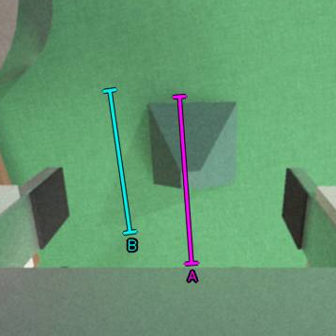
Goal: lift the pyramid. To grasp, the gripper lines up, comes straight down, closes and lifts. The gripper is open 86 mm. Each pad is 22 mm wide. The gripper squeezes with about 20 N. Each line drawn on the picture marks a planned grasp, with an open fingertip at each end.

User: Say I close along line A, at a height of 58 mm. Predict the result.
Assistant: The fingers miss it, and close on air.
